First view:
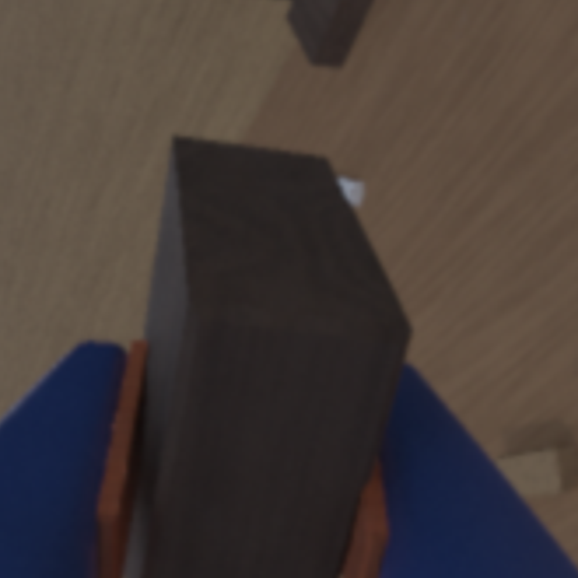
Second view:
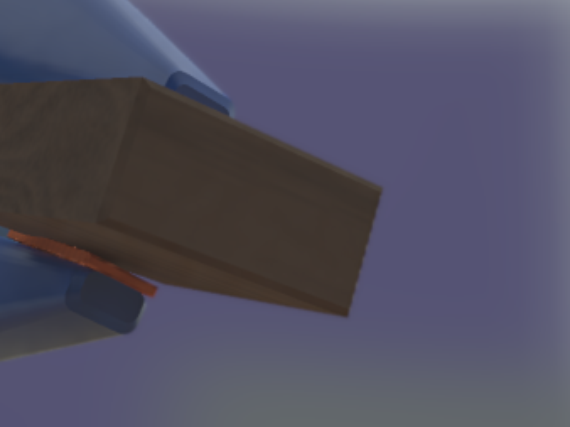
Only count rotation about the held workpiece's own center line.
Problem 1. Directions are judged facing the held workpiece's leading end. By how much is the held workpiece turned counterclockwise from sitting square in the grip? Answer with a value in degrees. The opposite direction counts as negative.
6
